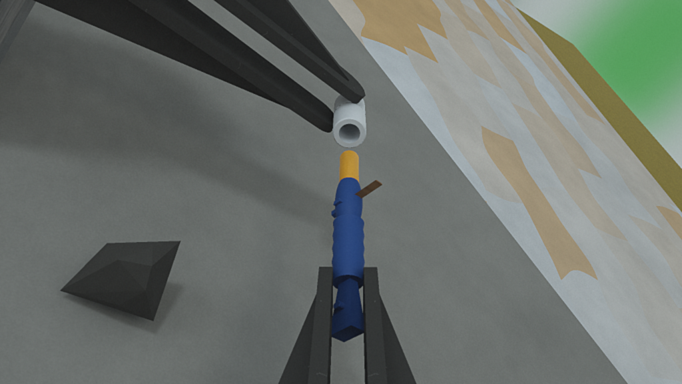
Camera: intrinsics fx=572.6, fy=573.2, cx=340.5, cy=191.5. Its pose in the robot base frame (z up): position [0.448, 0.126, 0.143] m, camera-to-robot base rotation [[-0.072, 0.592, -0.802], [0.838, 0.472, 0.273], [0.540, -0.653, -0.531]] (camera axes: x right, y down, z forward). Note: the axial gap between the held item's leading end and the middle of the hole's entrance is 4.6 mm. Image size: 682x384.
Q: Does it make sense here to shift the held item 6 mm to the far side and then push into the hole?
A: No. That move goes the wrong way. Tilt the held item's tail end 18° to the near side, pivoting on its tip. Shift the held item 6 mm to the near side. Then push it straight in.
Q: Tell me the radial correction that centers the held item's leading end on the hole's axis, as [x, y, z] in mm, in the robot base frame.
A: [-0.5, -3.3, 5.0]
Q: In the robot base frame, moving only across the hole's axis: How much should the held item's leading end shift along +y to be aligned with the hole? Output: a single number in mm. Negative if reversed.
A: -3
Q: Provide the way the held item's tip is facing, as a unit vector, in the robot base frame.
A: [-0.97, -0.17, 0.16]
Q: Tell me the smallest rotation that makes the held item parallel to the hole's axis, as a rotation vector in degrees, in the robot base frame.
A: [1, -15, -10]
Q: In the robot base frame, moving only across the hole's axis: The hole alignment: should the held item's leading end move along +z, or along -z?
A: +z
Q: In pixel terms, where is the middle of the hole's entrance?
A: (349, 133)
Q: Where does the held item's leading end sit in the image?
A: (349, 156)
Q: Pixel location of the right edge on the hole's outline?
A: (360, 133)
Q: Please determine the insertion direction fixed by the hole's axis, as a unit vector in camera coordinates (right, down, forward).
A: [0.01, -0.52, 0.85]
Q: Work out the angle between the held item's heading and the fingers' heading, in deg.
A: 18°
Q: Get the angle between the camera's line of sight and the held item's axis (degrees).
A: 46°
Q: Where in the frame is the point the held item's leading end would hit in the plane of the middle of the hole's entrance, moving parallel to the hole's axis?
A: (349, 149)
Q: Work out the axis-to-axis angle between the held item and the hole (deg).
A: 18°
